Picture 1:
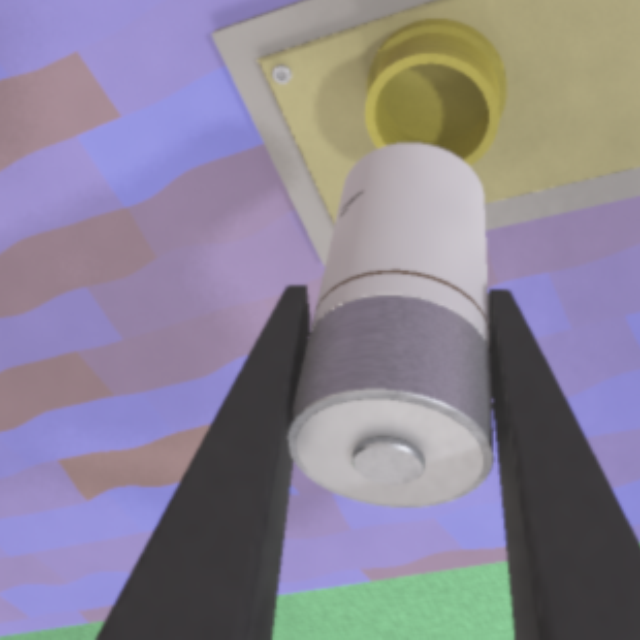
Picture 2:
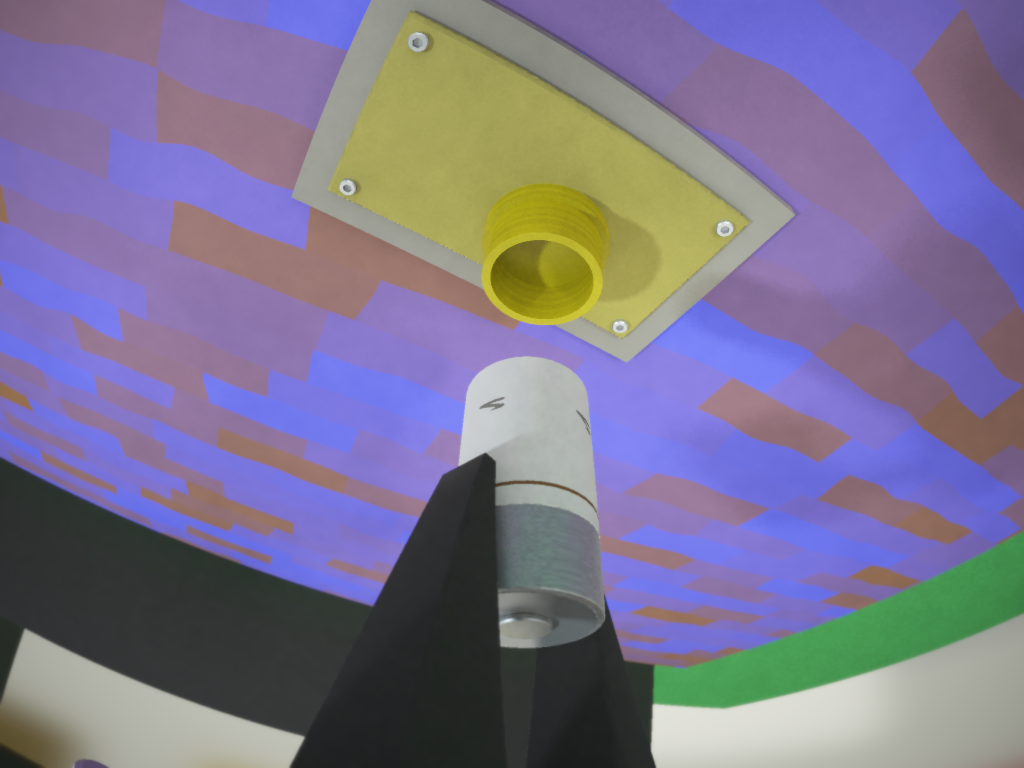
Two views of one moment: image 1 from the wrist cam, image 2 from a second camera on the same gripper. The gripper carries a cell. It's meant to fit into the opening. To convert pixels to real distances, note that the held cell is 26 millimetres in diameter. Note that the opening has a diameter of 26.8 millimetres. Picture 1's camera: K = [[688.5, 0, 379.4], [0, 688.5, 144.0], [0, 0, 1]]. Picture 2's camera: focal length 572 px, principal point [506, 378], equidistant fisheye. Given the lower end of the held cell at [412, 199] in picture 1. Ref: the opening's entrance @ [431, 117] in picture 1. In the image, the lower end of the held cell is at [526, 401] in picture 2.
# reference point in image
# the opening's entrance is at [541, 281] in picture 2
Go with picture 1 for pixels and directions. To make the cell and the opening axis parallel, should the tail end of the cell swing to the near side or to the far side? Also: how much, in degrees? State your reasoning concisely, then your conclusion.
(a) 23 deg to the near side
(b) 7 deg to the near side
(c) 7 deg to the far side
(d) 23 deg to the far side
Tip at [412, 199]
50 mm back along its center line: [388, 456]
If it were straight, that would be at [371, 419]
The difference has a component of 36.1 px to the far side
At about 5.58 px/mm, that's 36.1 / 5.58 = 6.5 mm
Its tail end leans asin(6.5 / 50) = 7° that way, so its tip points to the near side
Final answer: b
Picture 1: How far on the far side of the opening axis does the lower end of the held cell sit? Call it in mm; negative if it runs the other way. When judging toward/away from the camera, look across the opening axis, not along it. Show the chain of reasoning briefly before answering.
Picture 1: tip at [412, 199], opening at [431, 117]
Picture 2: tip at [526, 401], opening at [541, 281]
Let g be the gap along the axis, d the offset away from picture 1's camera, and s the offset to the right in picture 1
s ≈ -0.6 mm
In picture 1 it looks 15.4 mm out along the axis: 0.43 g + 0.9 d = 15.4
In picture 2 it looks 25.5 mm out along the axis: 0.65 g - 0.43 d - 0.63 s = 25.5
Solving: g = 38.0 mm, d = -1.0 mm
Final answer: -1.0
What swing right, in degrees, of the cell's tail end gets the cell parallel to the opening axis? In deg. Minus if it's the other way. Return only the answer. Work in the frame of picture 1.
-3
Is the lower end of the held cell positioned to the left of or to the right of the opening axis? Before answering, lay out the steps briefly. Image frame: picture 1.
Tip at [412, 199], opening at [431, 117]
Gap along the axis ≈ 38.2 mm
Pushed straight in, it lands at [429, 113]
Its miss has a component of 2.7 px left
Scale that way ≈ 4.31 px/mm
Offset = 2.7 / 4.31 = 0.6 mm
Final answer: left
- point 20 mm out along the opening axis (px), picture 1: [423, 158]
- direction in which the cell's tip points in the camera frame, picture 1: [0.10, -0.58, 0.81]
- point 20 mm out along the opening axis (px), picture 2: [535, 337]
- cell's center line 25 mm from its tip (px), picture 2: [525, 497]
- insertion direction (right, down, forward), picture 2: [0.11, -0.76, 0.64]
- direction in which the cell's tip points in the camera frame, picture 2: [0.03, -0.69, 0.73]
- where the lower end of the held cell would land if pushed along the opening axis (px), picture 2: [539, 284]
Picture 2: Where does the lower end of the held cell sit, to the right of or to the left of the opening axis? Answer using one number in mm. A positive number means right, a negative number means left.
-0.5
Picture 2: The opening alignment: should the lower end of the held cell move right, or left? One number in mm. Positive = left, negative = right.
-0.5
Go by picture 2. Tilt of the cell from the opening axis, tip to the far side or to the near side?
far side
